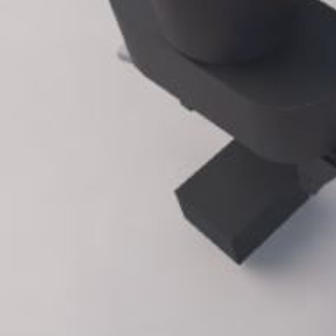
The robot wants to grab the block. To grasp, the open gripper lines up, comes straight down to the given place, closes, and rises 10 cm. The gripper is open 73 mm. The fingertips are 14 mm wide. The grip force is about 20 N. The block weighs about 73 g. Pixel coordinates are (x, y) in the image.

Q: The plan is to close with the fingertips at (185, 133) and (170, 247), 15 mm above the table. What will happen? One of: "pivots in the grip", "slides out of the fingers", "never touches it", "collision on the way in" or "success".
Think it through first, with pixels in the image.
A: Way in: clear.
The fingers overlap it by 17 mm from their tips.
They meet a corner or a slope.
That's too steep for friction to hold.
Answer: slides out of the fingers
